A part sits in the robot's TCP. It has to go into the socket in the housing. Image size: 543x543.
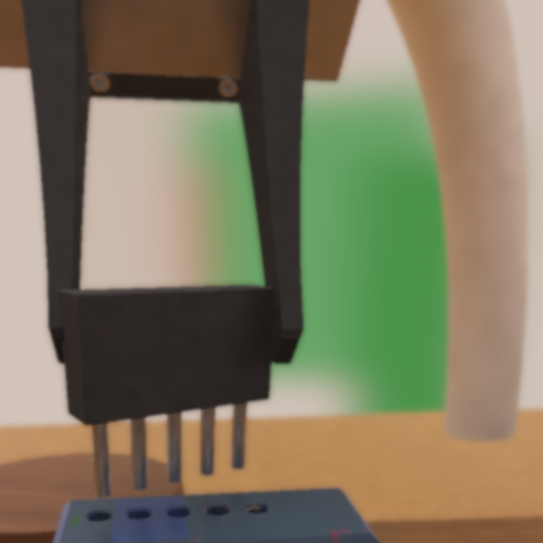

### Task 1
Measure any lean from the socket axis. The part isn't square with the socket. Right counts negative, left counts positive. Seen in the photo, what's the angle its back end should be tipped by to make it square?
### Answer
1.6°
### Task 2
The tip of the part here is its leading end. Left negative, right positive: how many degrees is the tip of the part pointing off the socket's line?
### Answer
-1.6°
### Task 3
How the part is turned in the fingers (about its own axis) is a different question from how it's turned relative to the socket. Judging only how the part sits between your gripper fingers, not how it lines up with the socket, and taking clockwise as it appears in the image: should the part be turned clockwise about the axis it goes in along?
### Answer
Yes
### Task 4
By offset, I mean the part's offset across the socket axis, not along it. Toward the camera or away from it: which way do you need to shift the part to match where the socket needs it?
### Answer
Toward
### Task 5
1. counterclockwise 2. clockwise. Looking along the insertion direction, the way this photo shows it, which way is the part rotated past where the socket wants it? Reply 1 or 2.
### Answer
1
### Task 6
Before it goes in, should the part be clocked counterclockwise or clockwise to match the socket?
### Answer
clockwise
